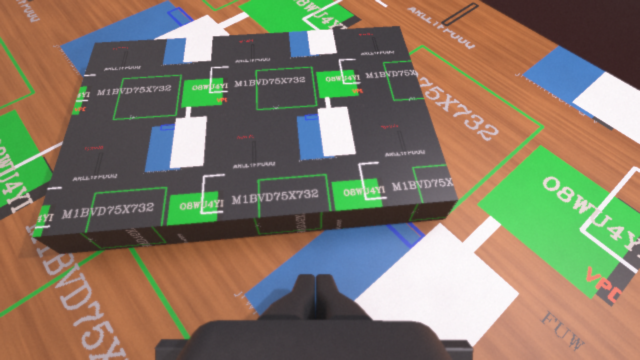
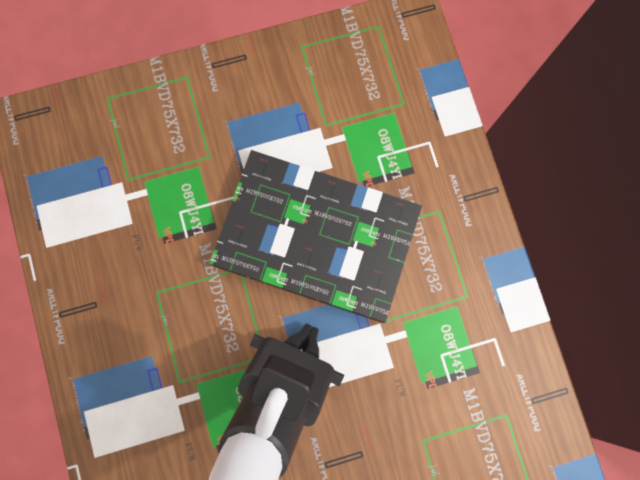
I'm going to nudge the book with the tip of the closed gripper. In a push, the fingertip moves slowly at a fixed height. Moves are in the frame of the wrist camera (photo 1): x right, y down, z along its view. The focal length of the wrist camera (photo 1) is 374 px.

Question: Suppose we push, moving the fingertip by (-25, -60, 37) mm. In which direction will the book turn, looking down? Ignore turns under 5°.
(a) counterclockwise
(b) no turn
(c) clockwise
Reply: b
